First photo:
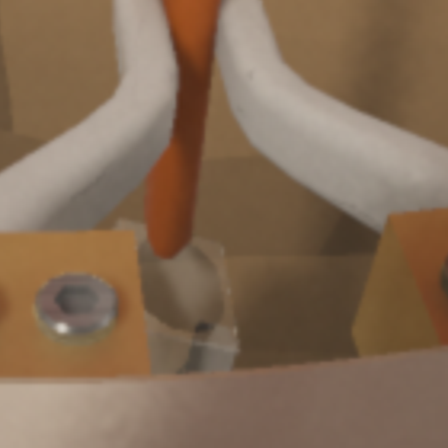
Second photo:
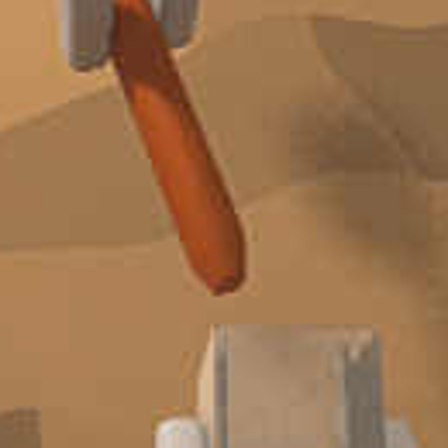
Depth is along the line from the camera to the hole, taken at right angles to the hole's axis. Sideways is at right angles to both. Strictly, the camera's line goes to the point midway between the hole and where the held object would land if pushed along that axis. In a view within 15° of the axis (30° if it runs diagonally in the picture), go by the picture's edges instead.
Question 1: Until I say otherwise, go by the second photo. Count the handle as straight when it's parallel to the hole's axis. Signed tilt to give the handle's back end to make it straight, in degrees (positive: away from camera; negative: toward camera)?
+3.0°
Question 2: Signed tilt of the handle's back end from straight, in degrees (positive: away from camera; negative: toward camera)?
-3.0°
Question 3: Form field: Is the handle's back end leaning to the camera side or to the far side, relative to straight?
The back end leans 3.0° to the camera side.
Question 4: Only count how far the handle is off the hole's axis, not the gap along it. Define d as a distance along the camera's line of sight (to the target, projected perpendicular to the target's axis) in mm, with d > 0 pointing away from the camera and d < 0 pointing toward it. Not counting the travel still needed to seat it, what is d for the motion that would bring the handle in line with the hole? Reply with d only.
1
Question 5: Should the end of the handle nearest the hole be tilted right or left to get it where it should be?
left
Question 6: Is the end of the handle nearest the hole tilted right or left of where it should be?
right
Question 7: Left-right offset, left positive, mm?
5 mm
